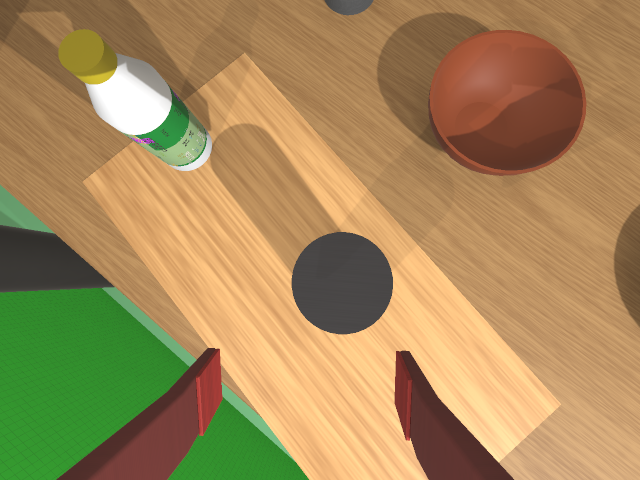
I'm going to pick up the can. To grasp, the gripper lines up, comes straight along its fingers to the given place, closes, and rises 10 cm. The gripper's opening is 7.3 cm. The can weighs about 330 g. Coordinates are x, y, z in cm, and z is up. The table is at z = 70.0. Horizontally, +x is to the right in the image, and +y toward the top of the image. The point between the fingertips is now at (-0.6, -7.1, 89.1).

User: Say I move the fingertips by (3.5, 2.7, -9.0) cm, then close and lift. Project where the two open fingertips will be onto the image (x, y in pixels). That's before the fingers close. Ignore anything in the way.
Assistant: (315, 296) and (418, 297)

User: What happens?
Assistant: A finger hits the can on the way in.

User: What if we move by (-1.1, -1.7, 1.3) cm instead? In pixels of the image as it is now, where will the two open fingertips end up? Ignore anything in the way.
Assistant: (180, 429) and (373, 434)

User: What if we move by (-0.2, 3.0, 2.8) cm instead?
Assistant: (191, 309) and (404, 311)
